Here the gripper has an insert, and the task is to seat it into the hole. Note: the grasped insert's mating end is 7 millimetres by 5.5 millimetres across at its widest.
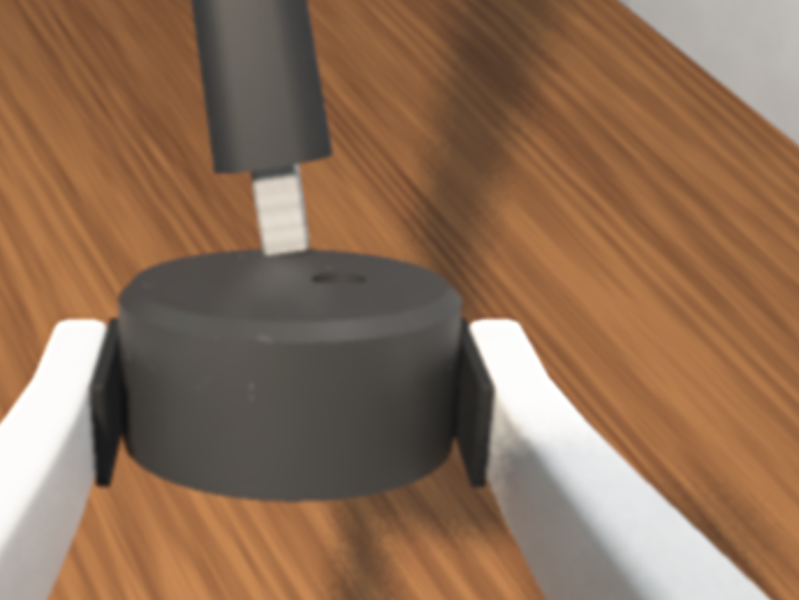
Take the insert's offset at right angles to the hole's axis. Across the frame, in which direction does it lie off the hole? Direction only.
left

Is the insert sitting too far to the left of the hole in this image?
Yes

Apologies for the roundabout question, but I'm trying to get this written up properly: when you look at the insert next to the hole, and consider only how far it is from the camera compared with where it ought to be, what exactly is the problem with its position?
It's too far from the camera

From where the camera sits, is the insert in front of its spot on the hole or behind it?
behind

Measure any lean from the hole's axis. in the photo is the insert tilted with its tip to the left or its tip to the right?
right

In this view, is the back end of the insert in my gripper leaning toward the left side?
Yes
